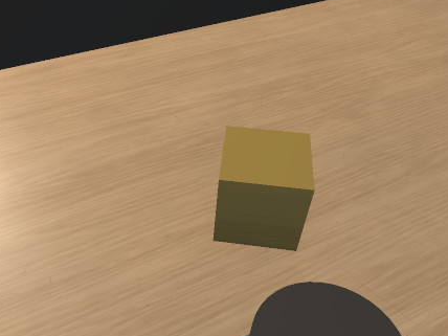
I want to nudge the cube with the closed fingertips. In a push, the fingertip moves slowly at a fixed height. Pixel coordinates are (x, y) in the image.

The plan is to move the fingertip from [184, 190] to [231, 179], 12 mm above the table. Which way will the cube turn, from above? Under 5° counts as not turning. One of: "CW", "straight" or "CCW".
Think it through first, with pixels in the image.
In the image, it goes mostly right.
The center of mass is at [260, 187]. Projected to the push's height, it's at [258, 199].
The push's line passes above the center of mass.
Pushing right, above the center of mass, turns it clockwise.
Answer: CW
